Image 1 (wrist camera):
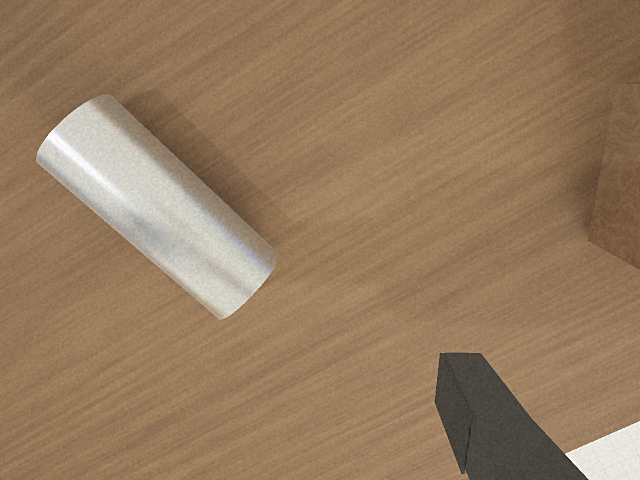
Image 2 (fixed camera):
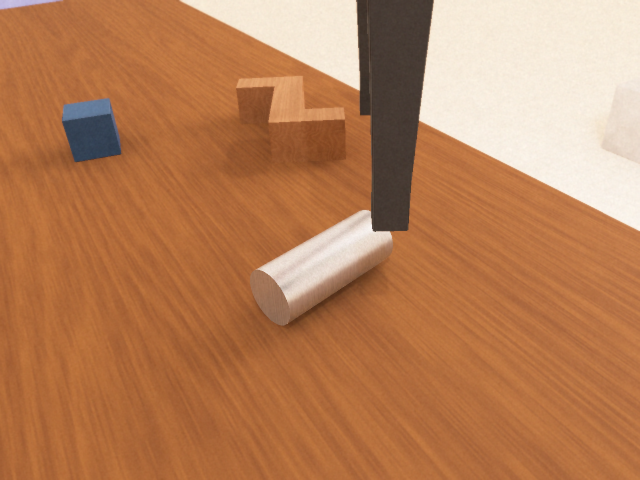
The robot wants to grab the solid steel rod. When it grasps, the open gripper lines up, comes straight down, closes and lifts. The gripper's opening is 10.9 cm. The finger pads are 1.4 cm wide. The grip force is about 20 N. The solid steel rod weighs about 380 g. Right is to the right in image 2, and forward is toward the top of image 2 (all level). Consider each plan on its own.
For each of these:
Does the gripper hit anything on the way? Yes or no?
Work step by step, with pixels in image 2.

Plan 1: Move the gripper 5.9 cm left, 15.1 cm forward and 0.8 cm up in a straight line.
Path of the gripper's tip: (379, 158) to (277, 55)
Height above the table: 6.2 cm to 7.0 cm
Nothing is in the way.
Answer: No

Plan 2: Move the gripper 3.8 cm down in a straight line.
Path of the gripper's tip: (379, 158) to (378, 222)
Height above the table: 6.2 cm to 2.4 cm
Nothing is in the way.
Answer: No
